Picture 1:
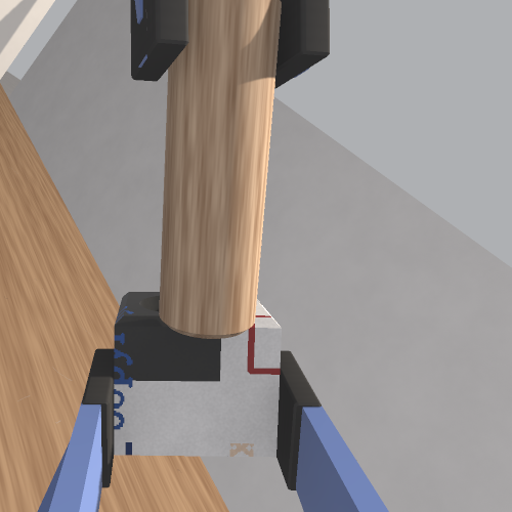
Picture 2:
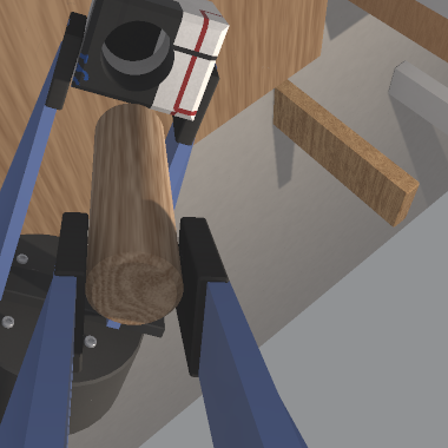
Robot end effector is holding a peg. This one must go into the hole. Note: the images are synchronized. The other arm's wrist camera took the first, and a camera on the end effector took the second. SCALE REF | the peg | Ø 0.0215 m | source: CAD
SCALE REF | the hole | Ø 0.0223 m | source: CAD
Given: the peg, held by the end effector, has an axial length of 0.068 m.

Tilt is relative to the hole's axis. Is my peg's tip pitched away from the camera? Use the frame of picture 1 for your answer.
Yes.
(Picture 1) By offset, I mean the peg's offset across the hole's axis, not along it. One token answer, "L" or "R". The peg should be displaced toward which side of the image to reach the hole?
L
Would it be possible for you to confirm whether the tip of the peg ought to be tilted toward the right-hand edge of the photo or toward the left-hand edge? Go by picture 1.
It ought to be tilted toward the right-hand edge.
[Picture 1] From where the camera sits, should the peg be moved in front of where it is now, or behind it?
behind
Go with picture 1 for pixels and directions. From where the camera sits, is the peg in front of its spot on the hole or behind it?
in front
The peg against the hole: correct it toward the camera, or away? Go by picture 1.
away
